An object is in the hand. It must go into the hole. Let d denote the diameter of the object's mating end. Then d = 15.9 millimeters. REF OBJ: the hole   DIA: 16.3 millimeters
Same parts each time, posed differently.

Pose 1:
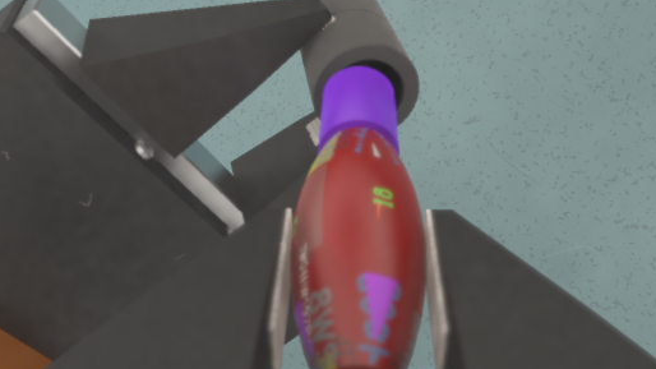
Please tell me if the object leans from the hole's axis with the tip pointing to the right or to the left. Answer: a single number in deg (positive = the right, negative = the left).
10

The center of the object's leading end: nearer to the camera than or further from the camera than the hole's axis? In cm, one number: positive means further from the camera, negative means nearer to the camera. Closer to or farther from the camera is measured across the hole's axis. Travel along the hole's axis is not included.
-0.12

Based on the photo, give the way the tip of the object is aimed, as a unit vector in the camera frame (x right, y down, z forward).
[0.02, -0.53, 0.85]

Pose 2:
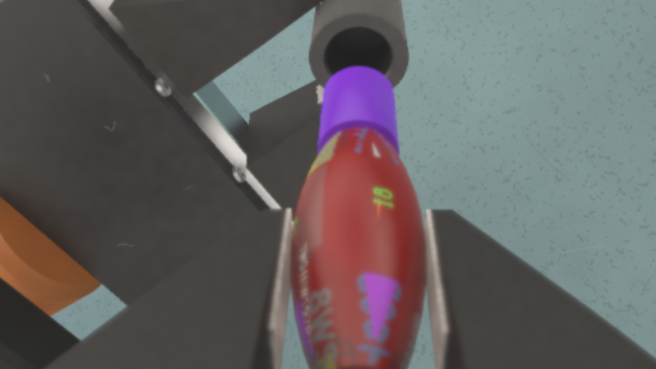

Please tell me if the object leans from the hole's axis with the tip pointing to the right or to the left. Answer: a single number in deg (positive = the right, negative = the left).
0

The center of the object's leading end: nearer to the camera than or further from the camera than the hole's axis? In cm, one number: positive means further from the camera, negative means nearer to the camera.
0.00

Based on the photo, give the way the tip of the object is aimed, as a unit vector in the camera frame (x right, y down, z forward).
[0.02, -0.53, 0.85]

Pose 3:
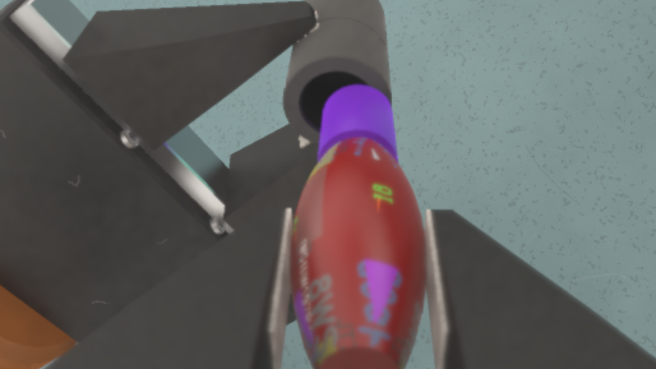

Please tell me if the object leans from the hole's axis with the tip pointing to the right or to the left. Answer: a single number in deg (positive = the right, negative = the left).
0

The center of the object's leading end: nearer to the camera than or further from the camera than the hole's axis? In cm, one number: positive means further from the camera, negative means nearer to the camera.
0.21

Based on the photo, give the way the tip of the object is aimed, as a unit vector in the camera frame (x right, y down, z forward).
[0.02, -0.44, 0.90]

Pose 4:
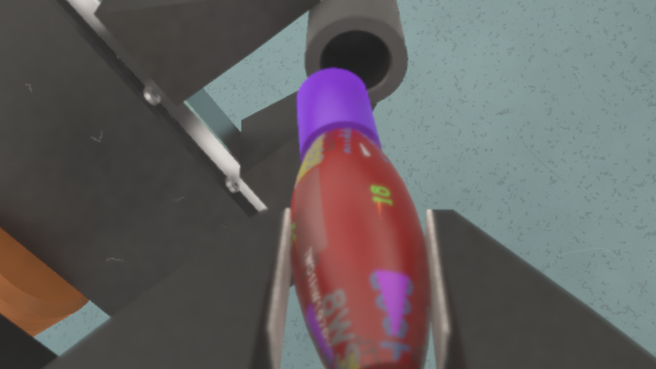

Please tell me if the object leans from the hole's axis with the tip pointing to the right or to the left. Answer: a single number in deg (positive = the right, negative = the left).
-5

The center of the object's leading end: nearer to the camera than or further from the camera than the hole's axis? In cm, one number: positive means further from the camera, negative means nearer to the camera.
0.21

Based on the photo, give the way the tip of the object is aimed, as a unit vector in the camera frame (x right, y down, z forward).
[-0.10, -0.52, 0.85]

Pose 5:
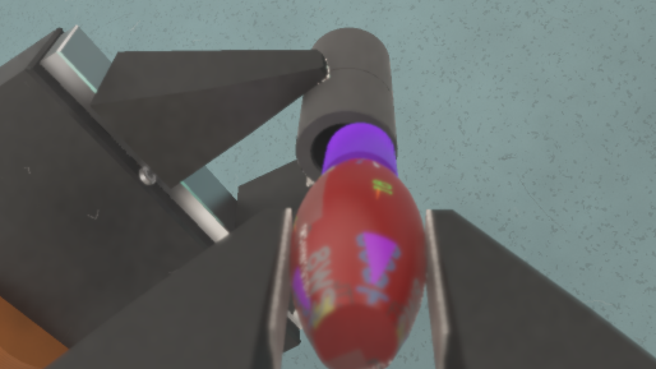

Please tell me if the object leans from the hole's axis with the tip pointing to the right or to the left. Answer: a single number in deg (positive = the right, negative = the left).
1

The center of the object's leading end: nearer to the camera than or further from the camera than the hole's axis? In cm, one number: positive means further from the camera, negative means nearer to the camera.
-0.34

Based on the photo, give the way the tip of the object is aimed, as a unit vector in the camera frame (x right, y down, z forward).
[0.03, -0.24, 0.97]
